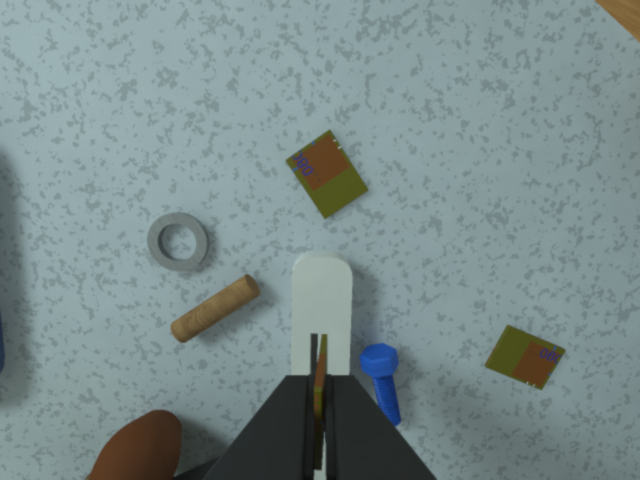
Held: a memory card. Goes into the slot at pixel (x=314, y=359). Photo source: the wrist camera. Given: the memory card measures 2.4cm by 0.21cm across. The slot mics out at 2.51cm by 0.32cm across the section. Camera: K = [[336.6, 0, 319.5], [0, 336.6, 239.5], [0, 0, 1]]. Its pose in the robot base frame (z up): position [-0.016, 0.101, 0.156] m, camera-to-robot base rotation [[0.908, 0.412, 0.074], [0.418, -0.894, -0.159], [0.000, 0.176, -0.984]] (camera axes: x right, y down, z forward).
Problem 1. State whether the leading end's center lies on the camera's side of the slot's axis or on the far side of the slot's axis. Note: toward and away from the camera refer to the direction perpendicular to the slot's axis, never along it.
Camera's side
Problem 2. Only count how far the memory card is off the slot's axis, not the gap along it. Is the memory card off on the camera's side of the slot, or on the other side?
the camera's side
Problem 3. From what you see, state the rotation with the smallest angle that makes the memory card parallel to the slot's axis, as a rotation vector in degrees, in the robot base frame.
[-2, 3, 0]
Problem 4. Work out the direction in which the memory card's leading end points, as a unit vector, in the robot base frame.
[0.06, 0.03, -1.00]
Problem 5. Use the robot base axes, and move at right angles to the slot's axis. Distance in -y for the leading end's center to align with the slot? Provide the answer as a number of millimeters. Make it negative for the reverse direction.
16.2
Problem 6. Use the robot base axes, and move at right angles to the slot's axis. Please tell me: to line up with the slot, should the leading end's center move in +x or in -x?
+x
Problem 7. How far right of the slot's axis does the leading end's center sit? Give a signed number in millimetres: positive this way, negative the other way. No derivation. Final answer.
4.3
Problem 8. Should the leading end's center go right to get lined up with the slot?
No
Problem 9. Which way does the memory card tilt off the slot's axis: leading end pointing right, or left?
Right
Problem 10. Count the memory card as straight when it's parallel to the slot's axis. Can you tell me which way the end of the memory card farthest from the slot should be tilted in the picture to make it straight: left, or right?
Right
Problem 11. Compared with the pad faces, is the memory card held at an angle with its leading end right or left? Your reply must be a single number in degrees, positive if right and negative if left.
4
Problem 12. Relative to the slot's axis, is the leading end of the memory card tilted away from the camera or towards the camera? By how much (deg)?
0°
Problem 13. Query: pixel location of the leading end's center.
(324, 365)
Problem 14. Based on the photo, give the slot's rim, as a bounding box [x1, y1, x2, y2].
[310, 333, 317, 384]
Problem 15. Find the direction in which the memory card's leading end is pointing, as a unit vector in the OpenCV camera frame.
[0.07, -0.18, 0.98]
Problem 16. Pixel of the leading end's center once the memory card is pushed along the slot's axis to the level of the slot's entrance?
(323, 327)
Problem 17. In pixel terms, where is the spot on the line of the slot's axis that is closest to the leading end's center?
(312, 405)
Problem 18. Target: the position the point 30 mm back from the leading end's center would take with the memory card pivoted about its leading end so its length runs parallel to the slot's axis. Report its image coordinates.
(326, 425)
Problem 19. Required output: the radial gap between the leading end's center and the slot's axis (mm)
16.4 mm
